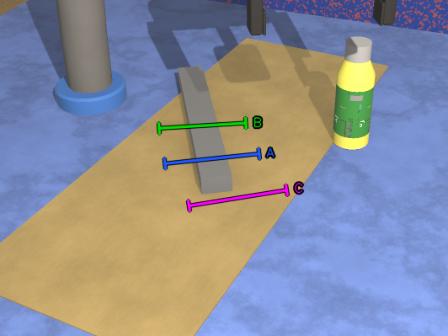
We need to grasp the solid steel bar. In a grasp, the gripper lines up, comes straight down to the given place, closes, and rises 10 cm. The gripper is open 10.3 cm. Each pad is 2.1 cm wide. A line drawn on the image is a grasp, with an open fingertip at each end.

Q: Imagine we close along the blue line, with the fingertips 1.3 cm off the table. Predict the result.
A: It swings in the fingers, since they grip too far from its center of mass.
